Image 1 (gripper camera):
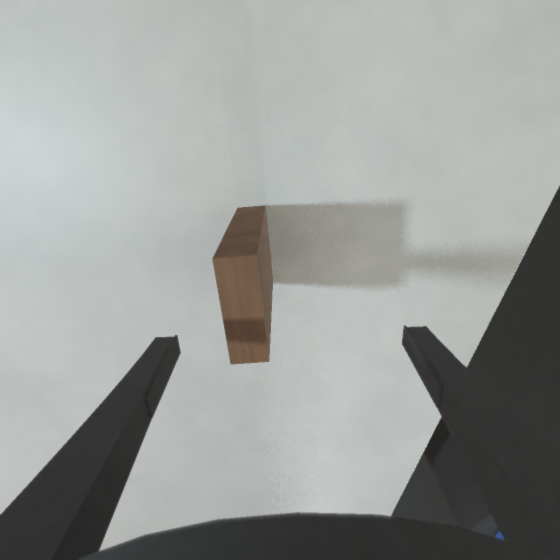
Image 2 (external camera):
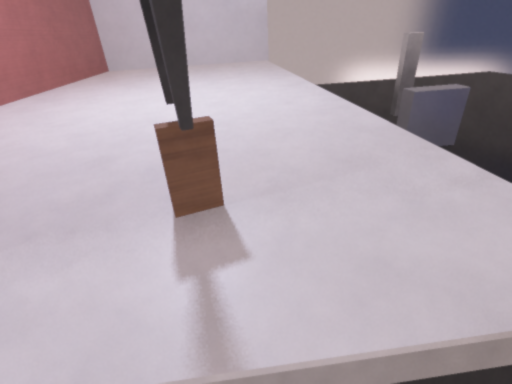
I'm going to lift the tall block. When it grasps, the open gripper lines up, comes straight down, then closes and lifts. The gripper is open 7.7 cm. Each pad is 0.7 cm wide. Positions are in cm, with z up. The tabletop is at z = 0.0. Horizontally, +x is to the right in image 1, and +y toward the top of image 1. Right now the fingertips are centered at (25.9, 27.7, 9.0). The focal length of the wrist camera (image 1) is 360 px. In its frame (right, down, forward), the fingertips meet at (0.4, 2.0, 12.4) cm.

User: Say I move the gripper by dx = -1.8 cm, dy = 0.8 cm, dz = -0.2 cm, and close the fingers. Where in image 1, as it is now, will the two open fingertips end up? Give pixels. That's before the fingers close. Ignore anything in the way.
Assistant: (127, 320) and (351, 311)

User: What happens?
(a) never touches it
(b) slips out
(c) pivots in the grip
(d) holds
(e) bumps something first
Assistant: a
